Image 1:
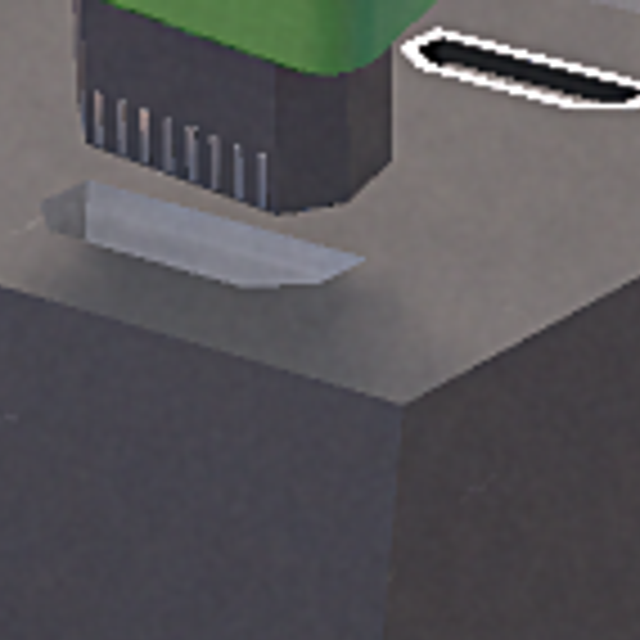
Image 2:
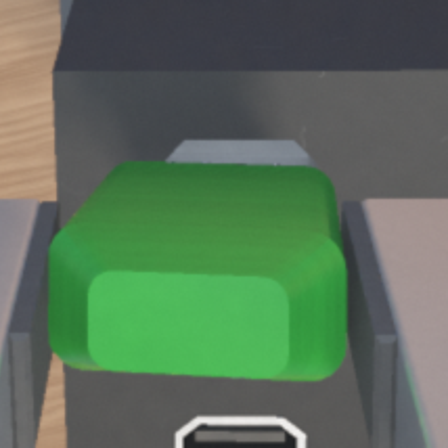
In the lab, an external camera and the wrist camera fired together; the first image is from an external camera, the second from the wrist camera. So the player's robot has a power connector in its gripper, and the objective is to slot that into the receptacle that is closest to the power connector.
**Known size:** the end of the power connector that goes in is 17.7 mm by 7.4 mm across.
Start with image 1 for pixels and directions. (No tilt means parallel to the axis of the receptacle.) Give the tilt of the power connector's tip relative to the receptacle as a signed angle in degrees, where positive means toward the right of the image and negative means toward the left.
+4.6°

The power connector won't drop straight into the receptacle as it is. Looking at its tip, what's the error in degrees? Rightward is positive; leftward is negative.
+4.6°
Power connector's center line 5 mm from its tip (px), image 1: (217, 73)
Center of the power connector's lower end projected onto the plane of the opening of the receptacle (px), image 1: (212, 245)

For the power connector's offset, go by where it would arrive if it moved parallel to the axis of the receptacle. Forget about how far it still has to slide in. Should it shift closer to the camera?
No

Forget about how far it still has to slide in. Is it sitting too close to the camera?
Yes
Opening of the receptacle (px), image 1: (185, 238)
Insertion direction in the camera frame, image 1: [-0.04, 0.88, 0.47]
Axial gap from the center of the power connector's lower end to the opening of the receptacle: 6 mm
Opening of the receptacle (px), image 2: (239, 171)
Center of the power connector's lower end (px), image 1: (219, 148)

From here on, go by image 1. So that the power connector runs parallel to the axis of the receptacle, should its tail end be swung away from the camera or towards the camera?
Away

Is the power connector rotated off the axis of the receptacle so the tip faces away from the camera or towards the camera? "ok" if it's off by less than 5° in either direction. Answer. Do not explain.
Away
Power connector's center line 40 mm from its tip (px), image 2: (194, 298)
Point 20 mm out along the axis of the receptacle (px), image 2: (246, 265)

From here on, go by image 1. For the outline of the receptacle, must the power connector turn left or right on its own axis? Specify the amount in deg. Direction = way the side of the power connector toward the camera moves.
0.0°
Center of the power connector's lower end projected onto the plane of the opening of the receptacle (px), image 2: (224, 172)

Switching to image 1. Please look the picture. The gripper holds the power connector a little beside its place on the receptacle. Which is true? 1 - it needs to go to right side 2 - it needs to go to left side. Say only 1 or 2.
2
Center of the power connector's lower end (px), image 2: (226, 195)
